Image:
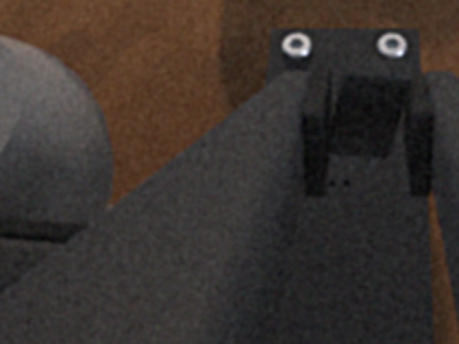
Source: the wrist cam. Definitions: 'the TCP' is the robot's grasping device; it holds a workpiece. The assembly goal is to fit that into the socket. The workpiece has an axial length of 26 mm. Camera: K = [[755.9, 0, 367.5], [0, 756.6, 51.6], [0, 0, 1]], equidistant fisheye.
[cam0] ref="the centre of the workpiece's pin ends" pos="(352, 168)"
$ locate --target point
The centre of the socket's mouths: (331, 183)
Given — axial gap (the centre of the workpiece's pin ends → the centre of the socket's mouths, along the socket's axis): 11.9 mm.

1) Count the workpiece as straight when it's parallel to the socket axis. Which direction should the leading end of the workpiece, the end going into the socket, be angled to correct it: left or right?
right
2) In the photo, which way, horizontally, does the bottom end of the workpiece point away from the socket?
Left
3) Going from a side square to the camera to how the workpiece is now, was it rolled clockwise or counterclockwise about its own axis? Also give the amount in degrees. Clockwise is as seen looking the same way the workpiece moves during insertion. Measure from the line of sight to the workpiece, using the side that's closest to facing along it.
counterclockwise, 12°
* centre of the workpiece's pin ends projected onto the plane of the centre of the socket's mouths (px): (354, 204)
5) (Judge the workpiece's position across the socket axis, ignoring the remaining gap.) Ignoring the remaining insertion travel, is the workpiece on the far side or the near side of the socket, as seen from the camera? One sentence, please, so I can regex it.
It is on the near side.
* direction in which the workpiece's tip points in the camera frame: [-0.14, 0.63, 0.77]
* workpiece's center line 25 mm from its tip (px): (377, 70)
